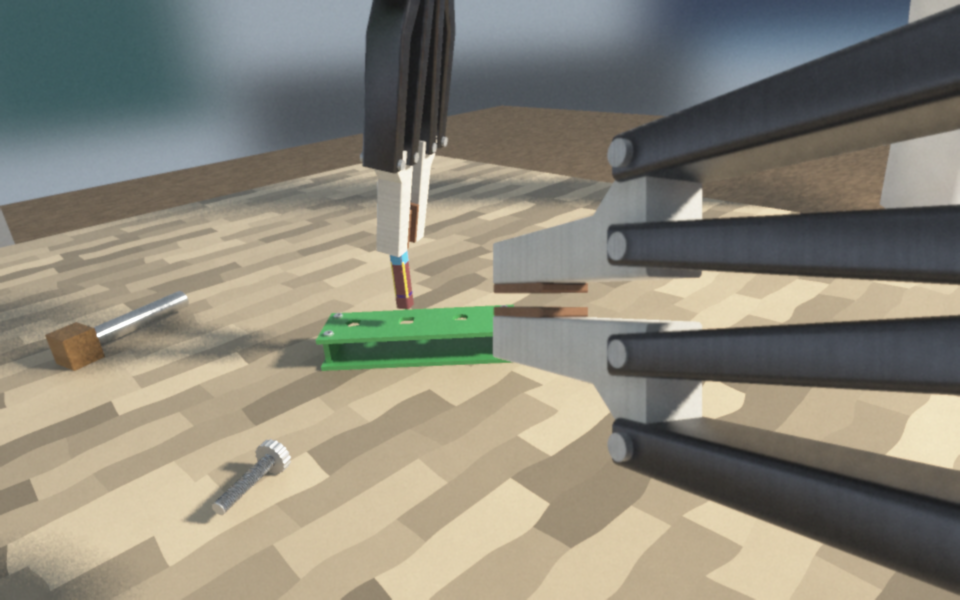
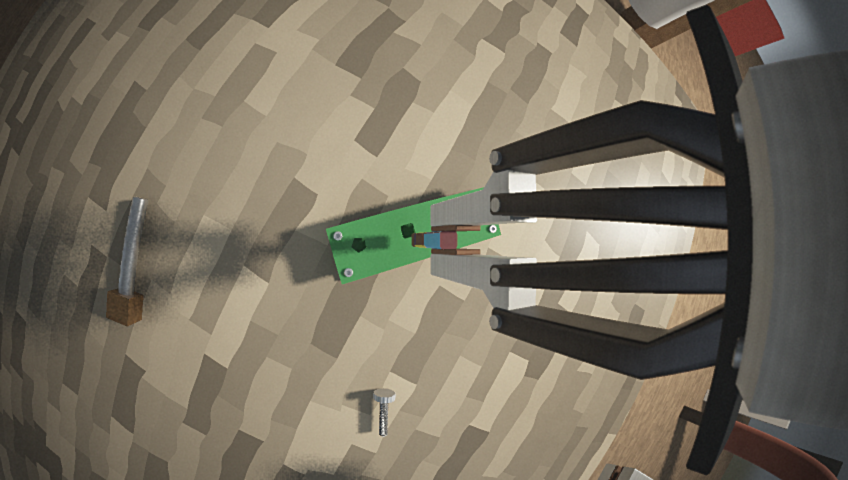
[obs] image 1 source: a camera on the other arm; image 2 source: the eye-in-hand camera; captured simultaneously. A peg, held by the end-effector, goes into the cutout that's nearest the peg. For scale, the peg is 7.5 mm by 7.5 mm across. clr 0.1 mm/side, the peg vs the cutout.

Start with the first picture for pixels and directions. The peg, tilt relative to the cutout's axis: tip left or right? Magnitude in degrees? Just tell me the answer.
0.0°
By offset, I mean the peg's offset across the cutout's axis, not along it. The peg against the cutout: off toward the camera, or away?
toward the camera
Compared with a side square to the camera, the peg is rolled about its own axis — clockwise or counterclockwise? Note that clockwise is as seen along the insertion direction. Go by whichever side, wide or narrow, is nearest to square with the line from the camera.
Clockwise
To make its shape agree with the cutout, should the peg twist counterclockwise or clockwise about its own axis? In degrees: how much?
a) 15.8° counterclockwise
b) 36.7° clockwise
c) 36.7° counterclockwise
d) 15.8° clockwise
a
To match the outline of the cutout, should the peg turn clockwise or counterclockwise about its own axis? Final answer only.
Counterclockwise
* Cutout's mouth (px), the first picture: [406, 320]
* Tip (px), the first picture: [405, 306]
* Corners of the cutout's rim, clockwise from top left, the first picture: [400, 317], [414, 316], [412, 323], [398, 323]
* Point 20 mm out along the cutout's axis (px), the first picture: [402, 286]
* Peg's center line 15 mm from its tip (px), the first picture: [401, 279]
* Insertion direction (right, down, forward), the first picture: [0.07, 0.91, 0.41]
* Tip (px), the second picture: [418, 239]
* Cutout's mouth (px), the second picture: [408, 230]
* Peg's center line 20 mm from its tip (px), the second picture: [428, 239]
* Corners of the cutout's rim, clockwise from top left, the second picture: [399, 226], [412, 222], [416, 235], [403, 239]
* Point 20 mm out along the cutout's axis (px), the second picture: [416, 229]
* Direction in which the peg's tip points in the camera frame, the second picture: [-0.28, 0.00, 0.96]
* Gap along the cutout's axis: 11 mm
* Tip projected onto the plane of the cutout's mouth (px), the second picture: [413, 239]
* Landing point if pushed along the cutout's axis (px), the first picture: [407, 324]
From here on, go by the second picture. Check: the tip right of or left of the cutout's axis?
Right
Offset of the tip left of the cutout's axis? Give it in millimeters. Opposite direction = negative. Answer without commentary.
-3
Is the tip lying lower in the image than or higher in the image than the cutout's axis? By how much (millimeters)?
Lower, 5 mm
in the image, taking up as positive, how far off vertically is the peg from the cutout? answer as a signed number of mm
-5 mm
